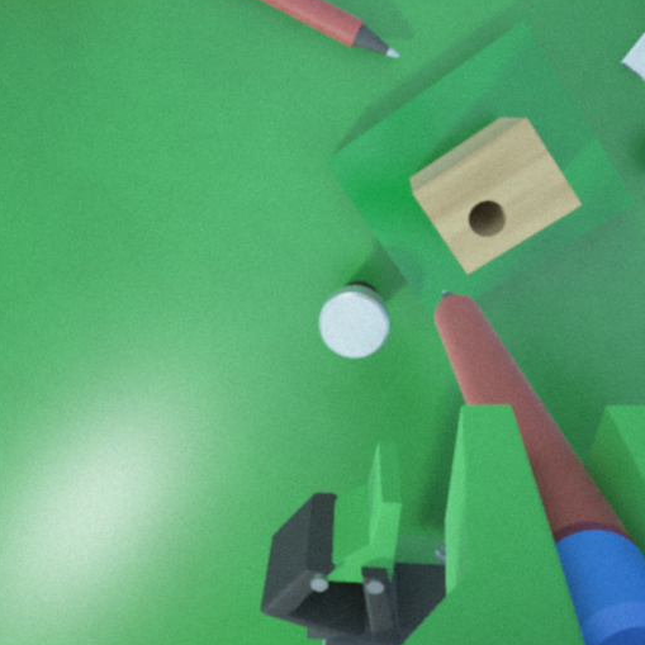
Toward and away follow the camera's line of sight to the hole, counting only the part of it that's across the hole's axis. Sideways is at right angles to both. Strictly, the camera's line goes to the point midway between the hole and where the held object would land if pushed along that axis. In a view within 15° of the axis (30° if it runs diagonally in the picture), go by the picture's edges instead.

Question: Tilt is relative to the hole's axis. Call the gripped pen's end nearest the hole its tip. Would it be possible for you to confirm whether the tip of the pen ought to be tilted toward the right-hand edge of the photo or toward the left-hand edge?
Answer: It ought to be tilted toward the right-hand edge.

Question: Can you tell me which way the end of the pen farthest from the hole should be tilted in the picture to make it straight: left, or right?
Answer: Left

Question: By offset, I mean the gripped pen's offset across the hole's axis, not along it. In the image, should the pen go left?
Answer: No

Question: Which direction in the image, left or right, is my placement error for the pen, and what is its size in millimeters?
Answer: Left, 17.9 mm

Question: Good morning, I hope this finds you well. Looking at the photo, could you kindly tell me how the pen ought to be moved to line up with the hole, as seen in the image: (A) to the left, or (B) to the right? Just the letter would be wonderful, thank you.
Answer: B

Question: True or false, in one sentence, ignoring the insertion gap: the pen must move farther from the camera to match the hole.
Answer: False, it must not move farther from the camera.
